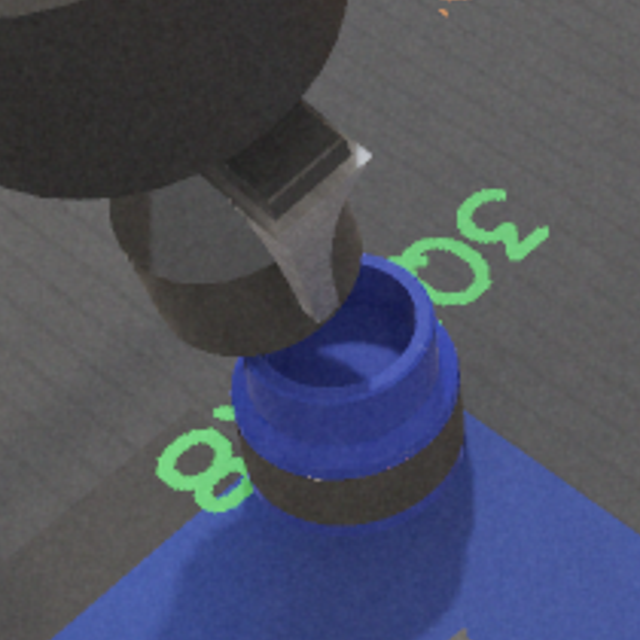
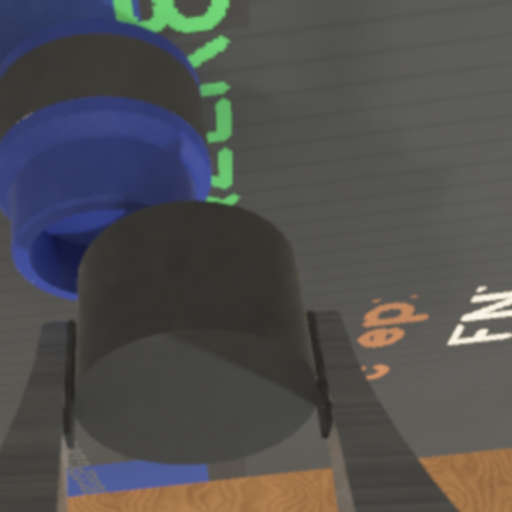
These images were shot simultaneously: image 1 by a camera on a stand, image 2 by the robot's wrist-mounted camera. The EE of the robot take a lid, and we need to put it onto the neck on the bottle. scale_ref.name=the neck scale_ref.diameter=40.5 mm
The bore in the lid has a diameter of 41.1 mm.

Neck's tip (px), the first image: (336, 323)
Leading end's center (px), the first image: (257, 262)
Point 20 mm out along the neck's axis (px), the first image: (326, 260)
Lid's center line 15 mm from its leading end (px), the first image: (238, 225)
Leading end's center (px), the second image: (188, 283)
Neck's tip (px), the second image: (108, 257)
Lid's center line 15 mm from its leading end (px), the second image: (192, 342)
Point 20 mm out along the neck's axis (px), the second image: (113, 340)
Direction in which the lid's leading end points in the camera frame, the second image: [-0.04, -0.84, 0.54]
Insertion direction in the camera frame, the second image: [-0.09, -0.93, 0.37]
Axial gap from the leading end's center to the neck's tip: 11.7 mm
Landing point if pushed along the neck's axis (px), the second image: (182, 234)
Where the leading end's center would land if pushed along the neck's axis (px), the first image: (264, 299)
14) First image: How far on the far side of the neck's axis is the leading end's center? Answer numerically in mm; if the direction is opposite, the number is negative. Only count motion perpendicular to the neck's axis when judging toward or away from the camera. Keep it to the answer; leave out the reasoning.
+10.3
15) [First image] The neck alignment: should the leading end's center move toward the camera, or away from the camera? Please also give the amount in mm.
10.3 mm toward
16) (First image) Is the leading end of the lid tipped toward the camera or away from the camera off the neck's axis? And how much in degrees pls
8° away
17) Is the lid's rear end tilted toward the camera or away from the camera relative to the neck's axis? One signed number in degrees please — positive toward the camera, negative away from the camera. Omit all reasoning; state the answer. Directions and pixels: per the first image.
+8
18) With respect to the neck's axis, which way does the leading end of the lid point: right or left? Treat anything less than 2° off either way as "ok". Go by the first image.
Right
